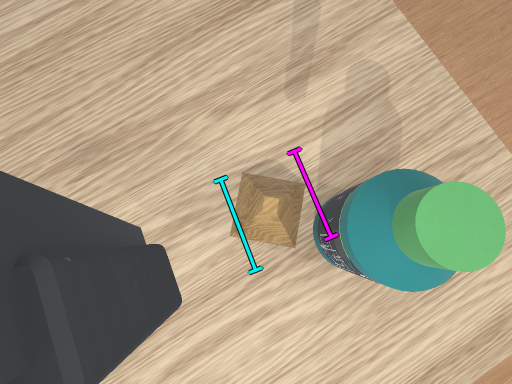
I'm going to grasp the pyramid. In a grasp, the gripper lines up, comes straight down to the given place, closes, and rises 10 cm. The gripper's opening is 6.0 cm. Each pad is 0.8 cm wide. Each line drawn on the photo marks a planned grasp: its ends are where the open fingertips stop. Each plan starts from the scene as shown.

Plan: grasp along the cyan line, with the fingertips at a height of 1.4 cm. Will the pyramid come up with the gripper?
No

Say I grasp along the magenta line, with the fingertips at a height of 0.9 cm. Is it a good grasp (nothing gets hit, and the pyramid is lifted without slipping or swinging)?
No
